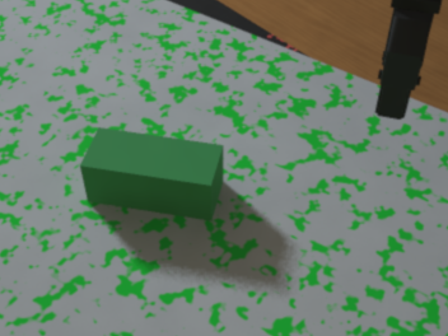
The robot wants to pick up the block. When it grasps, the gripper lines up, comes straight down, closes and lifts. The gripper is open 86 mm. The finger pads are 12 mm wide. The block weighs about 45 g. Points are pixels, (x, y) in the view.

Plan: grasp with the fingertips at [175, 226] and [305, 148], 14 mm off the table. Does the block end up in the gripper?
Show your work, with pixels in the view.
Way in: clear.
The fingers overlap it by 12 mm from their tips.
They only catch its edge, so the first finger pushes it aside.
Answer: No.
